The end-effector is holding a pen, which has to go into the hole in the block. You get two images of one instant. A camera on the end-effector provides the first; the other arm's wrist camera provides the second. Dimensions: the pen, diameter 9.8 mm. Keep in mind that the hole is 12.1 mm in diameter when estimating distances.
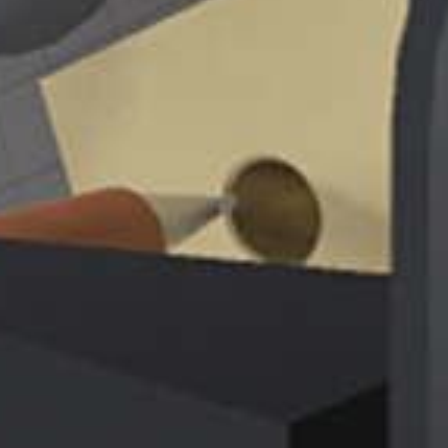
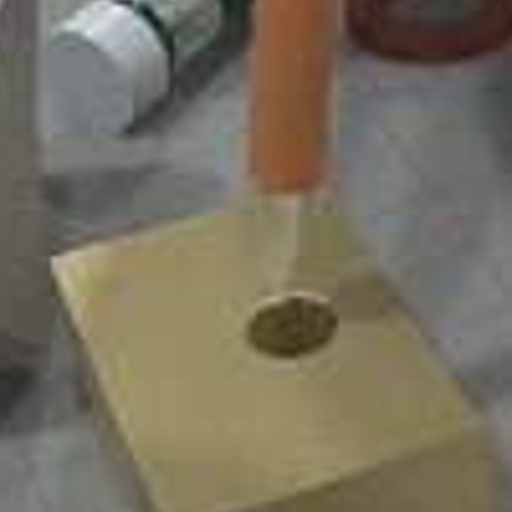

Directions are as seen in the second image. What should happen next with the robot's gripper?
Tilt the pen's rear end 10.3° left and 3.4° towards the camera, pivoting on its leading end. Shift the pen 1.1 mm right and 1.1 mm away from the camera. Then slide it straight in.
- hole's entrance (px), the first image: (270,211)
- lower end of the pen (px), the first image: (233,200)
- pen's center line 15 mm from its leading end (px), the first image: (154,222)
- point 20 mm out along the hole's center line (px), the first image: (151,208)
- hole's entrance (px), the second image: (291,324)
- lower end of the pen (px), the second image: (279,304)
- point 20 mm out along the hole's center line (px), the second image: (270,204)
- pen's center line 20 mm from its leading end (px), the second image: (285,174)
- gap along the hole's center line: 4.7 mm
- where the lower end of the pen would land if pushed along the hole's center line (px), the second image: (283,331)
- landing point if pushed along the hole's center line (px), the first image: (259,201)
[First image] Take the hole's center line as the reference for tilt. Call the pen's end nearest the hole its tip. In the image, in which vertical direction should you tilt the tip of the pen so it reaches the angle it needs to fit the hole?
Down
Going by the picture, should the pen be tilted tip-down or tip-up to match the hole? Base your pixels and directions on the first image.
tip-down
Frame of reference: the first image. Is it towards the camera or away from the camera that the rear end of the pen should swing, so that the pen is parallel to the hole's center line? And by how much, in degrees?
3.8° away
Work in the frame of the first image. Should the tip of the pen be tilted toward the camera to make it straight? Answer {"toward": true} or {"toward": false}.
{"toward": true}
